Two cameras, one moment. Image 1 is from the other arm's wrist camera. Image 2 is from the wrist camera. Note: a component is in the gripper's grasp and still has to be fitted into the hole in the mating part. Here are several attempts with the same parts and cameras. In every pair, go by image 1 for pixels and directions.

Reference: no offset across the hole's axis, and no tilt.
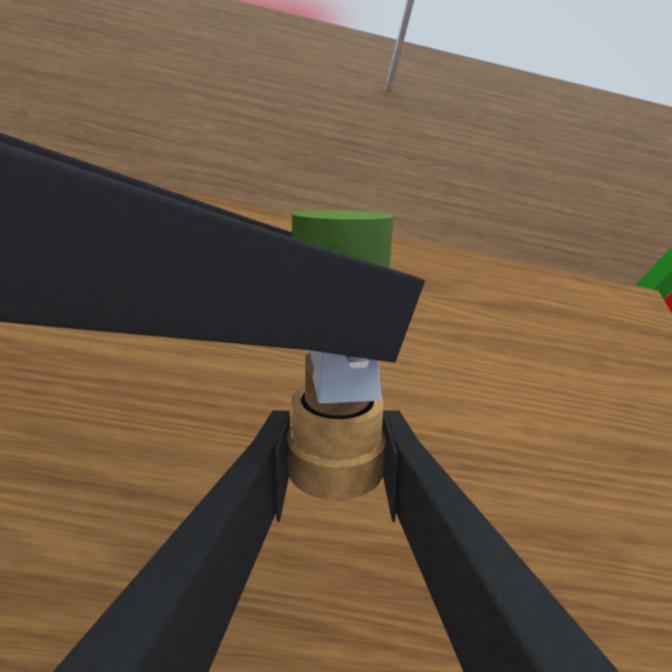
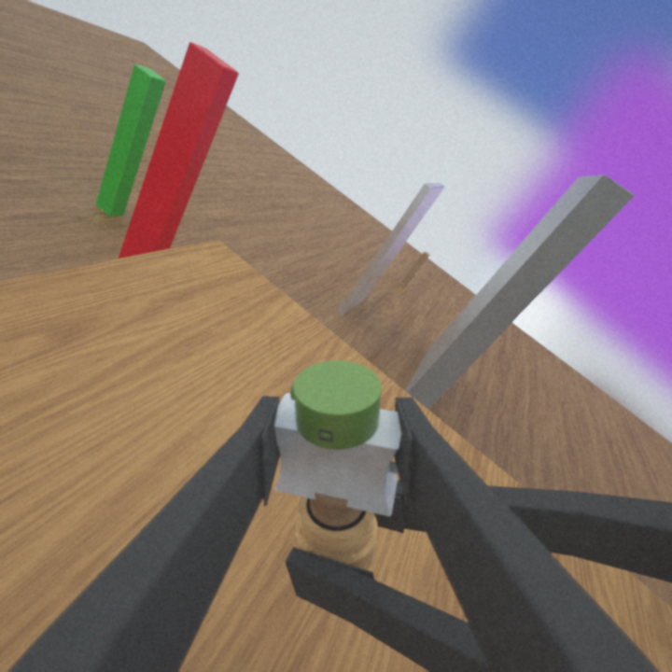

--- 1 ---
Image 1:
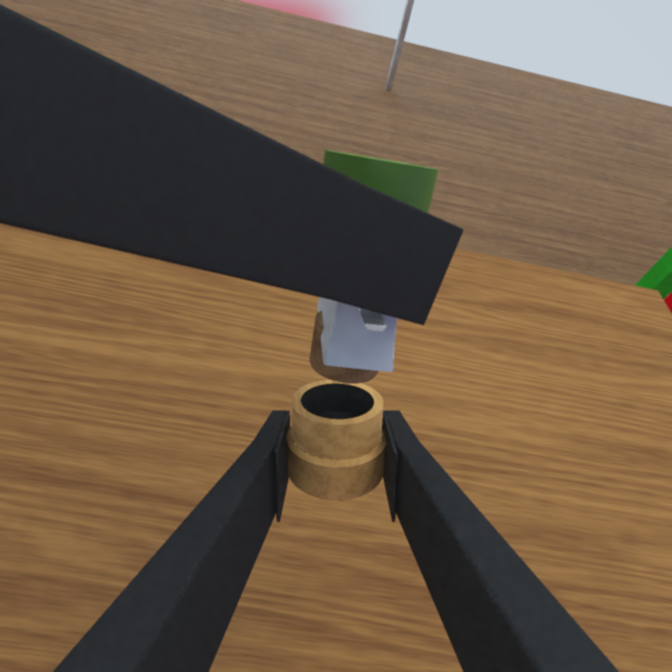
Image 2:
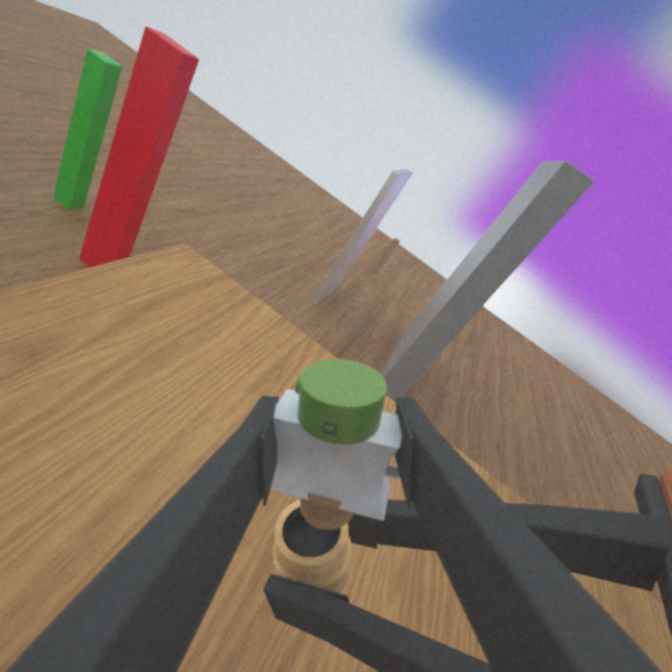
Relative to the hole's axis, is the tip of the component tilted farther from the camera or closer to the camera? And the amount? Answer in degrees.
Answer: 3° farther
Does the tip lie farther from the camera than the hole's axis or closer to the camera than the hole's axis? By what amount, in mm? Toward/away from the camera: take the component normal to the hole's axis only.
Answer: 5.4 mm closer
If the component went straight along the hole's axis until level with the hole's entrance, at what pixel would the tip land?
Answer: (342,409)
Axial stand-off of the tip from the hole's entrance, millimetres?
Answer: 12.9 mm

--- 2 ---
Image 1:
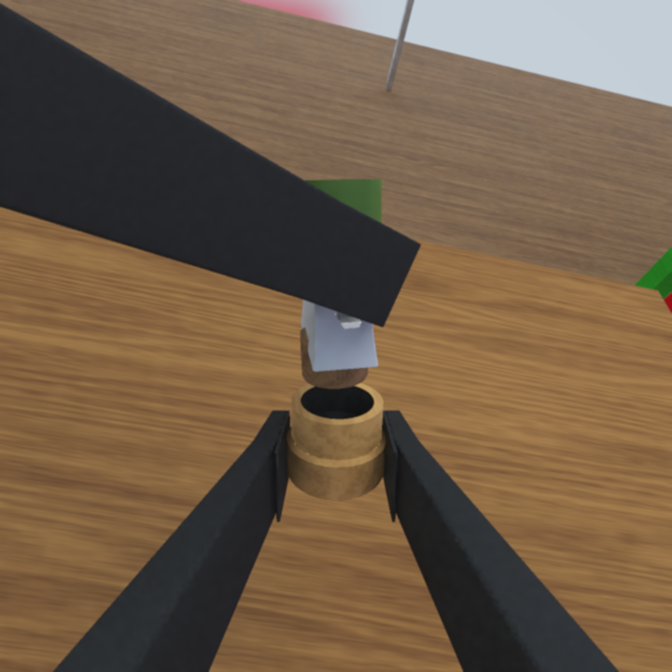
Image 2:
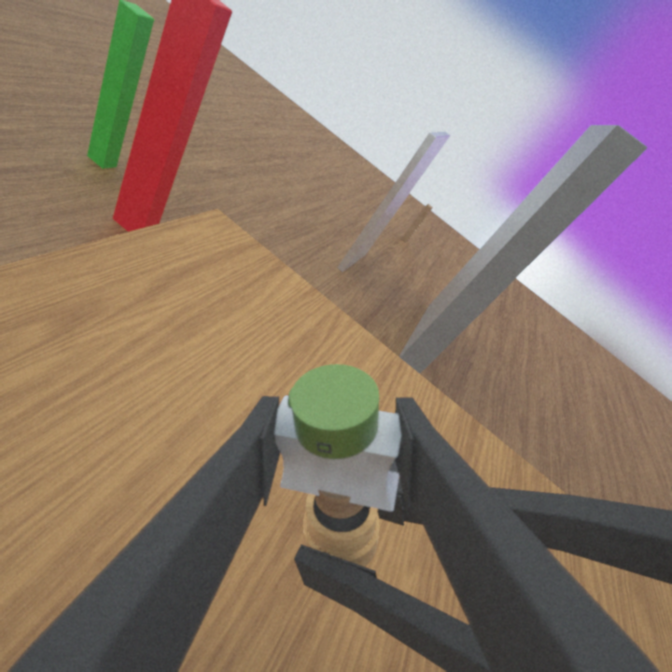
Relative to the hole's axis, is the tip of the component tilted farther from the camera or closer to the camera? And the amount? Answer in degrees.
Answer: 2° closer
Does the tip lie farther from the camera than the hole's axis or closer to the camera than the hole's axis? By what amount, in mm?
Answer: 0.1 mm closer
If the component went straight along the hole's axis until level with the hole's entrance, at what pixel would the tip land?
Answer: (334,399)
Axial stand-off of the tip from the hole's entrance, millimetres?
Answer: 7.8 mm
